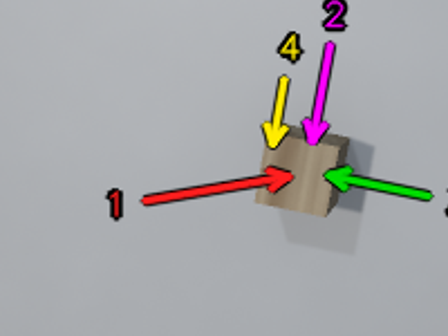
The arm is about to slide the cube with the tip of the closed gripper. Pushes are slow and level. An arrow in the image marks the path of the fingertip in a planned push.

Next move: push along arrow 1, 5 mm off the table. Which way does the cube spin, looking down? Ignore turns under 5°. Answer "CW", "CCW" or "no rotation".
CCW
